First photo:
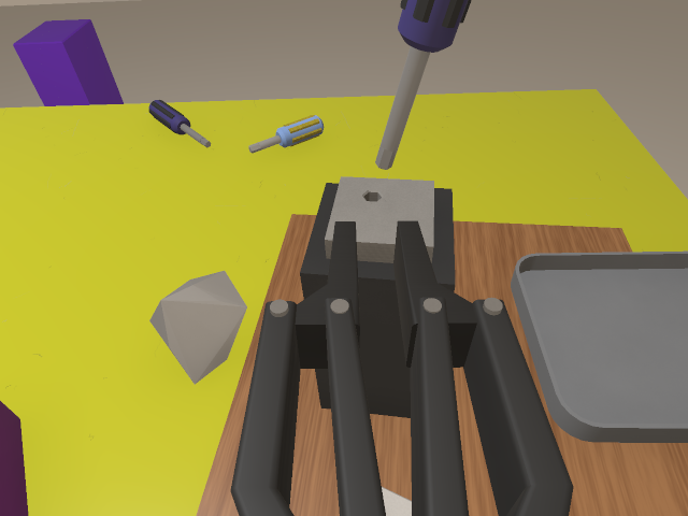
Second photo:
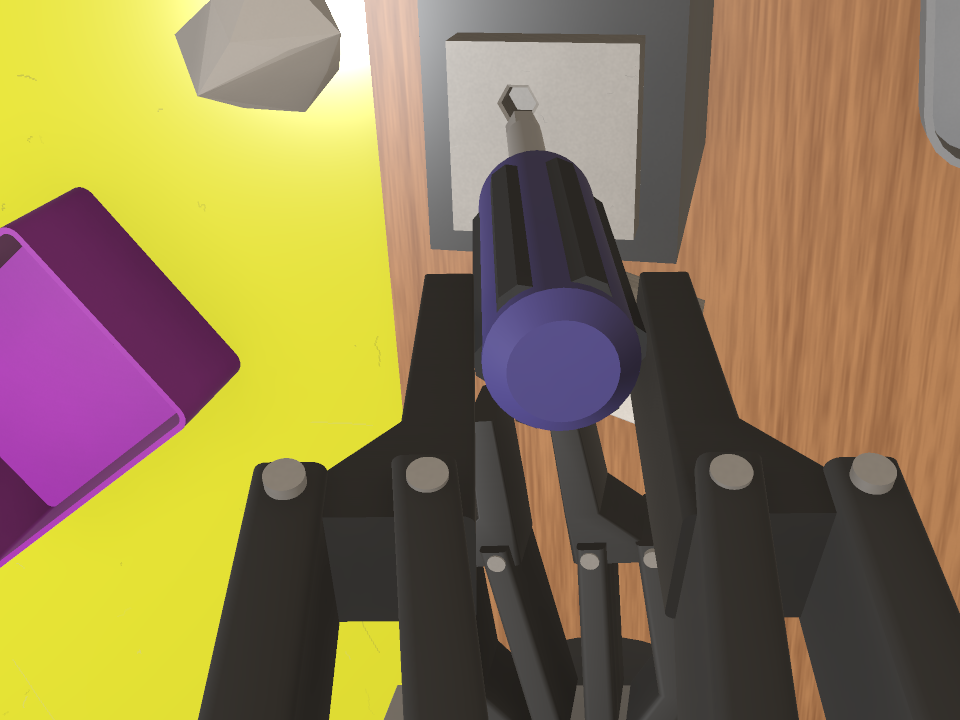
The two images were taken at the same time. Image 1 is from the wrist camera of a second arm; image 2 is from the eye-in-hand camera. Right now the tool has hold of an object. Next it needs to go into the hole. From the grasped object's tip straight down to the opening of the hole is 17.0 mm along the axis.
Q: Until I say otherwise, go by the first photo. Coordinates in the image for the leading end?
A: [383, 165]
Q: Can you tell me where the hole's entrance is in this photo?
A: [372, 195]
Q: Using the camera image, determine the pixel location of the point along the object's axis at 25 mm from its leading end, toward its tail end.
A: [399, 114]
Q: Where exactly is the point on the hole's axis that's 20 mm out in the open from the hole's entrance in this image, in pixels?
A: [372, 158]
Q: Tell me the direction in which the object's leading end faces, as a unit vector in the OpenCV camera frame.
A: [-0.20, 0.68, 0.71]
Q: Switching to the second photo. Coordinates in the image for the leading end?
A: [522, 125]
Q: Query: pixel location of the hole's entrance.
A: [518, 103]
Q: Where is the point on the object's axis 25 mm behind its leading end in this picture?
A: [527, 156]
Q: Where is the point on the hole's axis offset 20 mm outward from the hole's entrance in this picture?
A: [498, 125]
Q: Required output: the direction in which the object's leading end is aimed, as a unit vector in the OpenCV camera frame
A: [-0.01, -0.44, 0.90]
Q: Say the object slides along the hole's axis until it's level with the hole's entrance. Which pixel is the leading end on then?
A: [537, 106]
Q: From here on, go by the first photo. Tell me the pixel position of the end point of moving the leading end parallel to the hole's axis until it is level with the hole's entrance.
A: [382, 196]
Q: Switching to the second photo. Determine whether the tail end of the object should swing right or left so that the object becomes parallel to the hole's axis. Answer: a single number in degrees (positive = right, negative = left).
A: -14
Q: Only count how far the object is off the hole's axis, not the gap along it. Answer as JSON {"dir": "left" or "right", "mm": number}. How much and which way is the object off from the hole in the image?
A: {"dir": "right", "mm": 4.7}
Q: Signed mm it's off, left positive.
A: -4.7 mm
